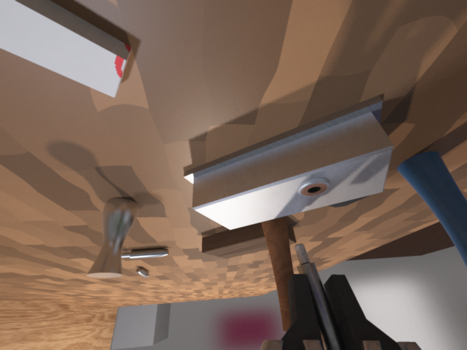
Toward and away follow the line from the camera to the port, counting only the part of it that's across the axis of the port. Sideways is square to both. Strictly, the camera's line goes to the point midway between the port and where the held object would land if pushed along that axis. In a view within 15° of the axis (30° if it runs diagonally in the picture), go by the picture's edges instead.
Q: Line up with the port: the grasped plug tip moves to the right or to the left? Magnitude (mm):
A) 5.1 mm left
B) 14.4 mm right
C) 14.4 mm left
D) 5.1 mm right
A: B

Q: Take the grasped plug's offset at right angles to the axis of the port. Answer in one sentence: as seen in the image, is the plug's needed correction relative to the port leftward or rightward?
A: Its needed correction is rightward.

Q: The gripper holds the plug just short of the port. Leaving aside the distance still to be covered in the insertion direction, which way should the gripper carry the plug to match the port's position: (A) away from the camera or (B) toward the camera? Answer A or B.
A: B

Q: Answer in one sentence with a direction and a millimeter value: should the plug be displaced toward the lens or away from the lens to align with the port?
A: It should be displaced 35.8 mm toward the lens.

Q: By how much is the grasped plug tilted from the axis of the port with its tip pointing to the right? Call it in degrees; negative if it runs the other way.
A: -6

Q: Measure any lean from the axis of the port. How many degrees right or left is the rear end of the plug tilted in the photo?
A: 6° right.
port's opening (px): [314, 189]
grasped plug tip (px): [298, 244]
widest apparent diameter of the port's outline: 14 px
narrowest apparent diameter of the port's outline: 6 px
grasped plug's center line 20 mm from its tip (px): [312, 283]
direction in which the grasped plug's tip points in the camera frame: [-0.17, -0.81, 0.55]
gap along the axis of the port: 13.9 mm
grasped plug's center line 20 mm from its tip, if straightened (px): [308, 284]
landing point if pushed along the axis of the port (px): [292, 221]
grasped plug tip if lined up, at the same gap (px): [323, 219]
